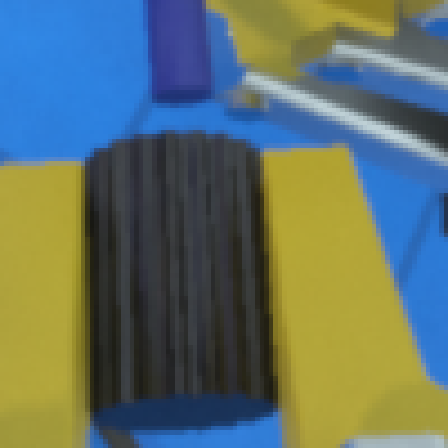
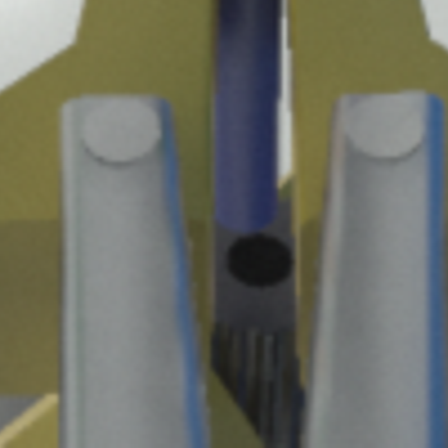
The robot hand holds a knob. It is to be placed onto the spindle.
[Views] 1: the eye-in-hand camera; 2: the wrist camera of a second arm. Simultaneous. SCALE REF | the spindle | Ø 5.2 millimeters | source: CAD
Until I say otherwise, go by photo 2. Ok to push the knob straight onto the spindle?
Not yet. Tilt the knob's rear end 3° toward the viewer, pivoting on its leading end. Shift the knob 1 mm to the left and 1 mm toward the viewer. Then push it straight on.
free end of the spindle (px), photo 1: (182,96)
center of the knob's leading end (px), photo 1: (173,160)
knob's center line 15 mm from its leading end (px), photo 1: (181,353)
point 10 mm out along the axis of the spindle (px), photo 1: (192,219)
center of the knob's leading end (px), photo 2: (259,260)
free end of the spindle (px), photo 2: (244,208)
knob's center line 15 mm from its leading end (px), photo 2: (251,416)
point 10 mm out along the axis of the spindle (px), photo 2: (242,321)
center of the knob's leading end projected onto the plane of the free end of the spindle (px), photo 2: (261,204)
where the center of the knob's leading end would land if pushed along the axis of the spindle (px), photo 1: (168,100)

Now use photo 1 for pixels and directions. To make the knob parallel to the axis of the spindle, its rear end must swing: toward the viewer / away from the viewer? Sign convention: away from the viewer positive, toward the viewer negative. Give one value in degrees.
3

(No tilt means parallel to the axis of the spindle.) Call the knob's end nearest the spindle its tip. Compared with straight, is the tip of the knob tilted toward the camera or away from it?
The tip is tilted 3° away from the camera.
